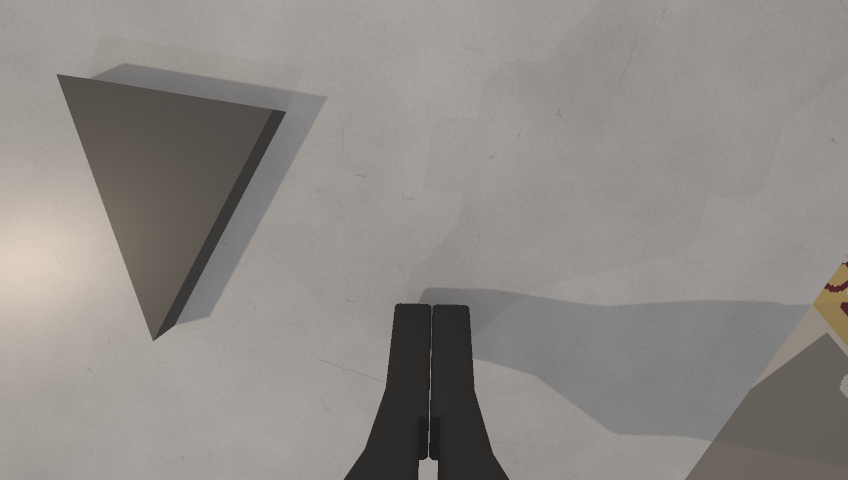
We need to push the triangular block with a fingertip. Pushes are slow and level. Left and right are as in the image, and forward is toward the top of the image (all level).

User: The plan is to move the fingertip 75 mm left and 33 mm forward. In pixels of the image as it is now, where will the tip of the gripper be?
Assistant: (169, 214)

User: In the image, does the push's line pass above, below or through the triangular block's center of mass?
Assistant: Below it

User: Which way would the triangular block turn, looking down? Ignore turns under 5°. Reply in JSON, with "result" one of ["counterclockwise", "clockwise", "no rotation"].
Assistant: {"result": "clockwise"}

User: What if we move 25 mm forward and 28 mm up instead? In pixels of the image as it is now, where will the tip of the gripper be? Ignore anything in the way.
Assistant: (430, 271)

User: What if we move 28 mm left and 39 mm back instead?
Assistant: (340, 442)
